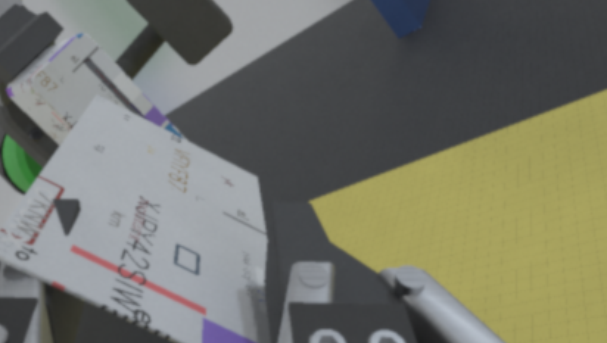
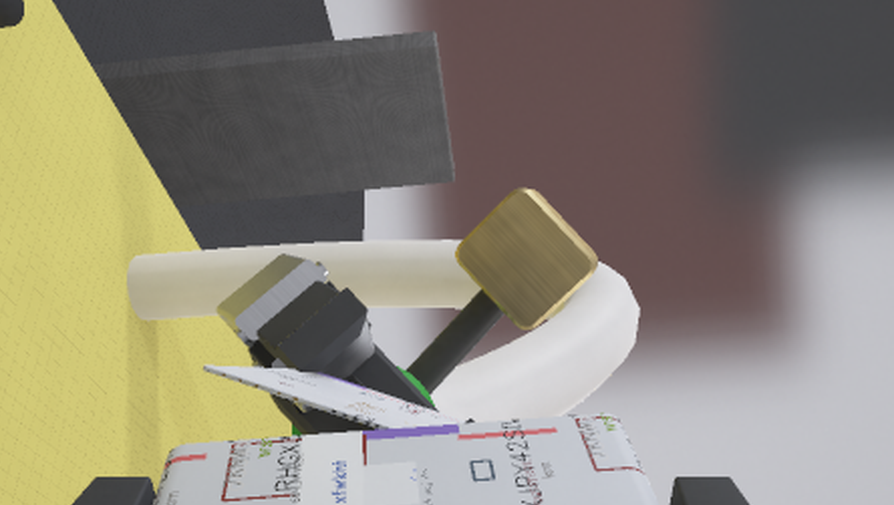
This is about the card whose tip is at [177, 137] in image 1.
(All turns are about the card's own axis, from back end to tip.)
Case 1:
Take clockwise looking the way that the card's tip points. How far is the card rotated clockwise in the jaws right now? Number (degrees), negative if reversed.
28
